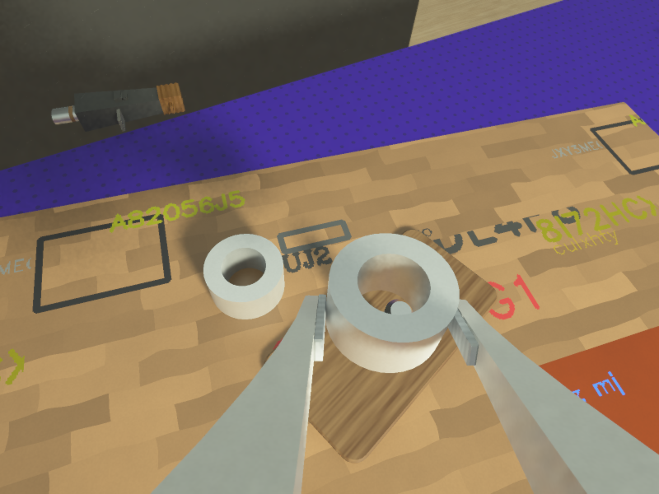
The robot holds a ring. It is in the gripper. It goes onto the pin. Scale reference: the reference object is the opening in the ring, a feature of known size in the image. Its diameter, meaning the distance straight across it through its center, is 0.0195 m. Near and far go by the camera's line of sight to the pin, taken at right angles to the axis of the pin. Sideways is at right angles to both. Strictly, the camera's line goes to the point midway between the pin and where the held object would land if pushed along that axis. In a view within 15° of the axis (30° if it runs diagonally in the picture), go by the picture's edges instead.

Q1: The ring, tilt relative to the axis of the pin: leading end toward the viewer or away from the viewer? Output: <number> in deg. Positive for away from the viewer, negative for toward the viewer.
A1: -6
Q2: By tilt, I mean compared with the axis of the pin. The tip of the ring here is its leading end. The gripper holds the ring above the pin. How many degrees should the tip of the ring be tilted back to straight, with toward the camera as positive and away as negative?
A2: -6°
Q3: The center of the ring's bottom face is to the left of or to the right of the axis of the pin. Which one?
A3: Left
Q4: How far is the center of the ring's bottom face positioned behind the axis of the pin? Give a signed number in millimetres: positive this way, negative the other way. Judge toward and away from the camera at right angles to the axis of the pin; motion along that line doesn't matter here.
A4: -19
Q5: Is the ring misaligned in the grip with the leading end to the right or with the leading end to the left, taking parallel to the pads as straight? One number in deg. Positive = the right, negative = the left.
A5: -3
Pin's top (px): (401, 310)
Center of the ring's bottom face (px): (382, 317)
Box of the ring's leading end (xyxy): [325, 270, 440, 373]
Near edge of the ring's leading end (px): (359, 366)
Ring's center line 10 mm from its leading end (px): (388, 299)
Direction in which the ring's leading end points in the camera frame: [-0.06, 0.63, 0.77]
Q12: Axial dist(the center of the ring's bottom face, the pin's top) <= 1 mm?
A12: No
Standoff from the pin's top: 27 mm
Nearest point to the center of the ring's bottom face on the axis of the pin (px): (418, 276)
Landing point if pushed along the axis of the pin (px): (370, 347)
